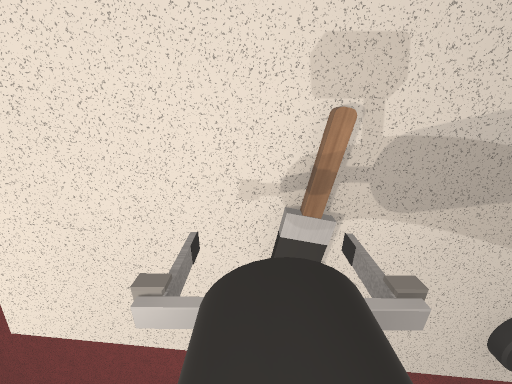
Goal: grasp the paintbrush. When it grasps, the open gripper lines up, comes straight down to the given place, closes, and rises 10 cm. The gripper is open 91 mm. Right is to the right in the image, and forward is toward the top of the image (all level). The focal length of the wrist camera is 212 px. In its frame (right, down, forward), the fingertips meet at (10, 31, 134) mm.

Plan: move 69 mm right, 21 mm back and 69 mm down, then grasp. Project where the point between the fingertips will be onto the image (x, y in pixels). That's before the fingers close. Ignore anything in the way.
(336, 218)

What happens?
A finger hits the paintbrush on the way in.

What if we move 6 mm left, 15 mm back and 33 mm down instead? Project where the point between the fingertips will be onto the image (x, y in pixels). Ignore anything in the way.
(260, 233)

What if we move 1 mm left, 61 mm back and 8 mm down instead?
(267, 302)
